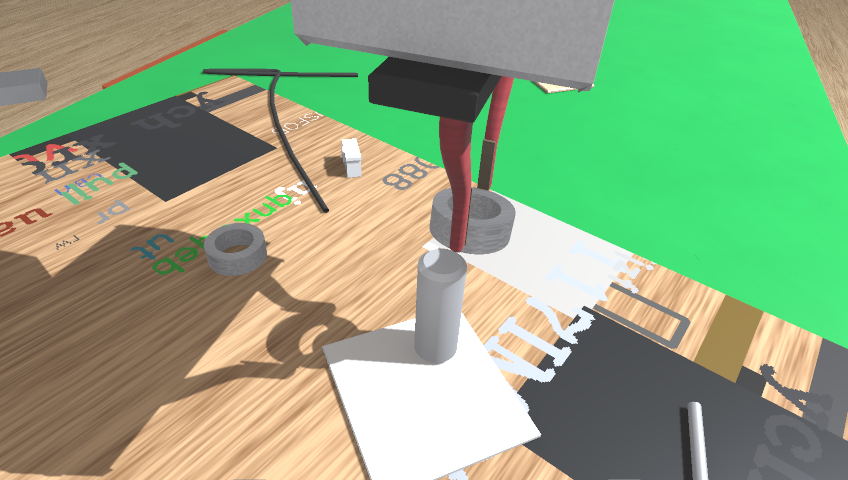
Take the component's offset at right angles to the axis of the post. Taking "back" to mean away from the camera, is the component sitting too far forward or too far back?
too far back
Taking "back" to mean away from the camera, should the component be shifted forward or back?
forward
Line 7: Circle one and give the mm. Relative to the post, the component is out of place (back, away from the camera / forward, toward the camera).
Back, away from the camera, 1.8 mm
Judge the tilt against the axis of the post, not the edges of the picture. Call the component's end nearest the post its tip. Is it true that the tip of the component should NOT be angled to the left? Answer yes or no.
yes
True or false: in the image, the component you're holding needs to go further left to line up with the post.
True
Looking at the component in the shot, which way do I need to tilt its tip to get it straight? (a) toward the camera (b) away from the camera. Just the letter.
b
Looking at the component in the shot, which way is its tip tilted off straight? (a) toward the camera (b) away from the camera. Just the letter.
a
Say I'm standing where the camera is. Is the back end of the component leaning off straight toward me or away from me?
Away
